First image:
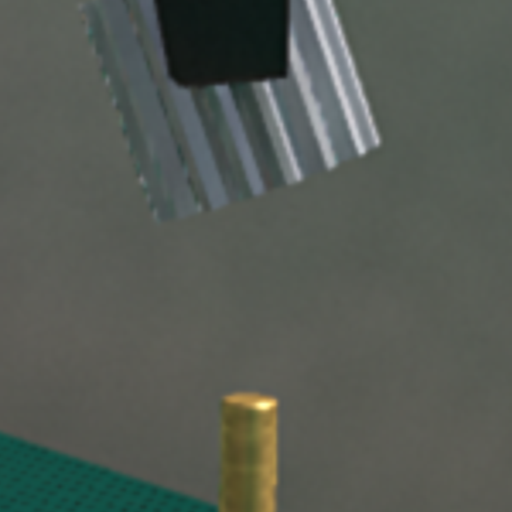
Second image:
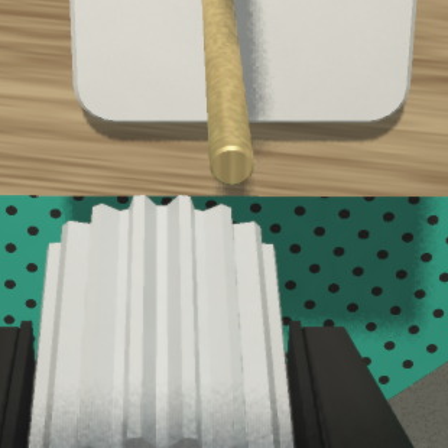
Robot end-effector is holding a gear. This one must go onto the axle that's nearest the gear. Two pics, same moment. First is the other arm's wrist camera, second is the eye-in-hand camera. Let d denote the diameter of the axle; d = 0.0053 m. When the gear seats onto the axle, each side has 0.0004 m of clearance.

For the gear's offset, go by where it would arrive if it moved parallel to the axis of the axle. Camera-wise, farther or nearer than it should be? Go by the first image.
Farther
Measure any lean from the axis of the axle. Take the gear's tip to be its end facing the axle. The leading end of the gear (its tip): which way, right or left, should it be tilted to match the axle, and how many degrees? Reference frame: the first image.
Left, 20°
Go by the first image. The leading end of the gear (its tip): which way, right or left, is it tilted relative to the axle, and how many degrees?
Right, 20°
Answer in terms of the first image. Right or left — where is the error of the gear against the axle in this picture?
Right
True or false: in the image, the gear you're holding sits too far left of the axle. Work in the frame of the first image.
False
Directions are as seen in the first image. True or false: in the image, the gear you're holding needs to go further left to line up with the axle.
True
